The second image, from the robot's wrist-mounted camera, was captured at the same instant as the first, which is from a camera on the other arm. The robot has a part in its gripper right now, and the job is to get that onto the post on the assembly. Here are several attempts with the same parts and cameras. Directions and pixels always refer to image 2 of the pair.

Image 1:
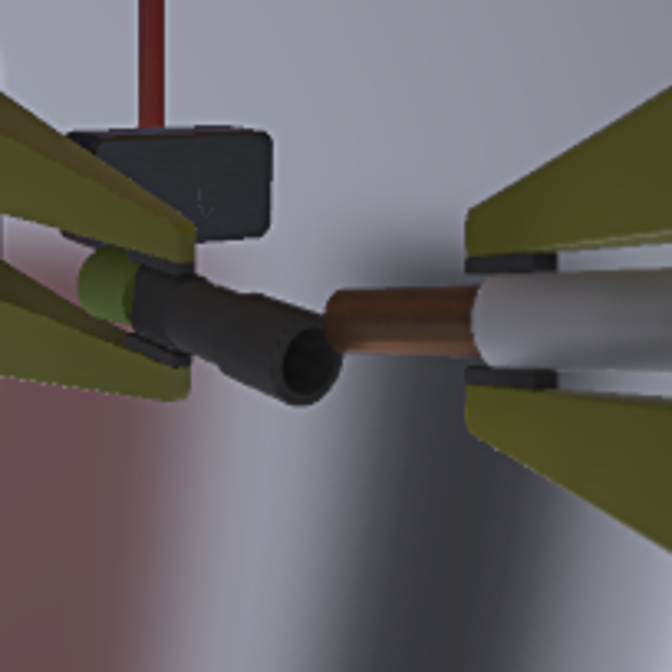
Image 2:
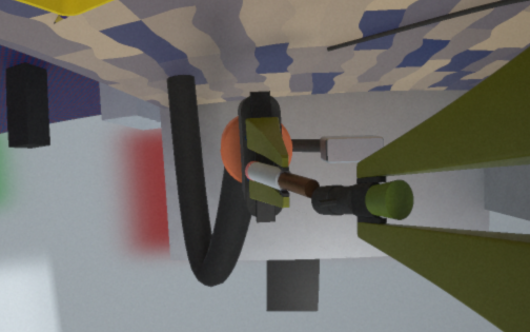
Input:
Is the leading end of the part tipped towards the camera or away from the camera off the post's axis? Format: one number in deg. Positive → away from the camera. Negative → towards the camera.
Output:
11

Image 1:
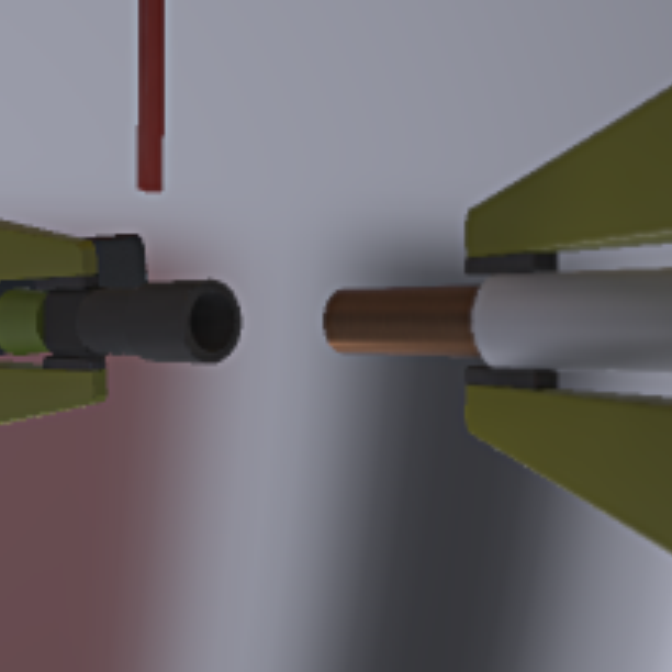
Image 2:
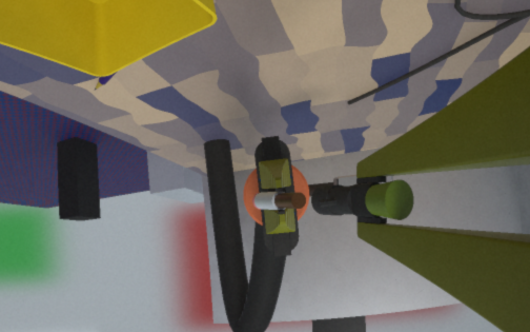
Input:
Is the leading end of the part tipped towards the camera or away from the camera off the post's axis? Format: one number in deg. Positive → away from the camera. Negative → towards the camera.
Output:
0

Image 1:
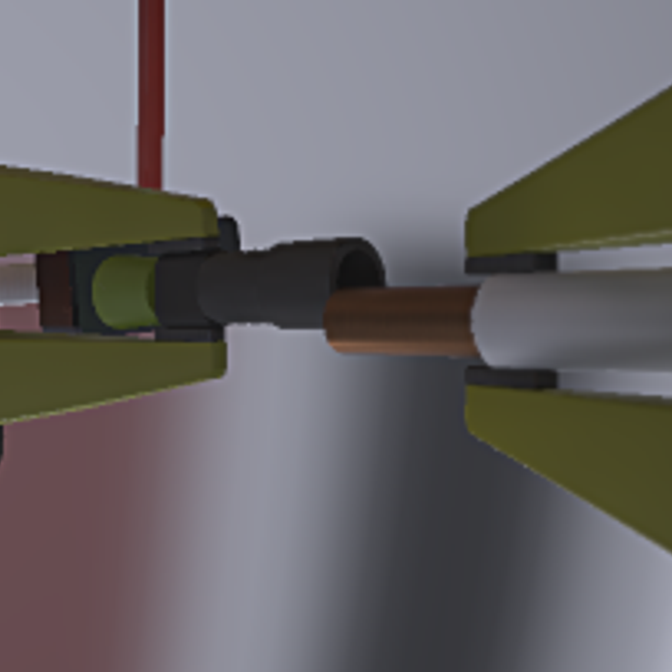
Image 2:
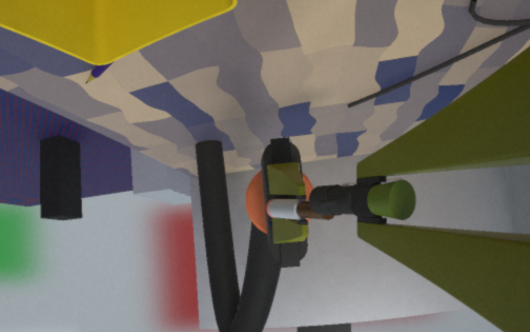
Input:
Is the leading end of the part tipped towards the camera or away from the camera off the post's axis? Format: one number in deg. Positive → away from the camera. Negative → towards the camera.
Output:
0
